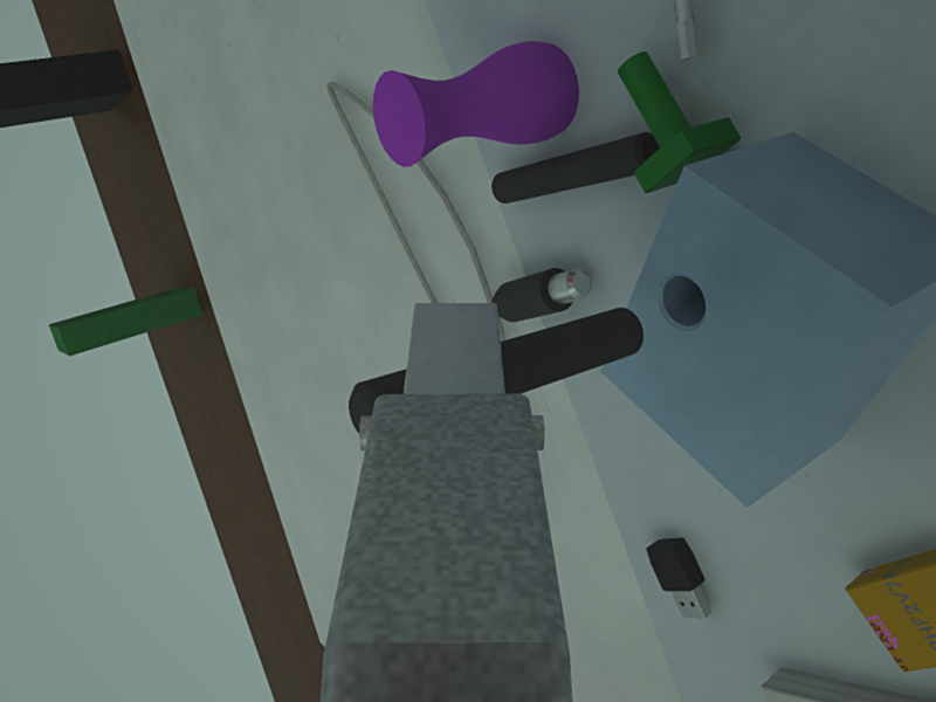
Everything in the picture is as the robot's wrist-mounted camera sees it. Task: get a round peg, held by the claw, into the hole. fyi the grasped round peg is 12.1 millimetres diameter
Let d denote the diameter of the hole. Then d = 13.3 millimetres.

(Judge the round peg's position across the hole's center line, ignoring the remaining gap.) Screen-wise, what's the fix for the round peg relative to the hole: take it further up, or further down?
Take it further up on the screen.
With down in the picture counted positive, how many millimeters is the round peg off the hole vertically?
0.8 mm
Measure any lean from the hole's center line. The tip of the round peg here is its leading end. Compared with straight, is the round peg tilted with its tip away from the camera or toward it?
It's tilted with its tip away from the camera.
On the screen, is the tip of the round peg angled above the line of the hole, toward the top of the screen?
No
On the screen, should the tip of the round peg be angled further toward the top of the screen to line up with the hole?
Yes
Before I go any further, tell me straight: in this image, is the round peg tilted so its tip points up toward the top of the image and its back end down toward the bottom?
No
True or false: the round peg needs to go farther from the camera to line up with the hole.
False
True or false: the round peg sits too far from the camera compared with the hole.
True
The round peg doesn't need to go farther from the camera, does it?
No, it doesn't.
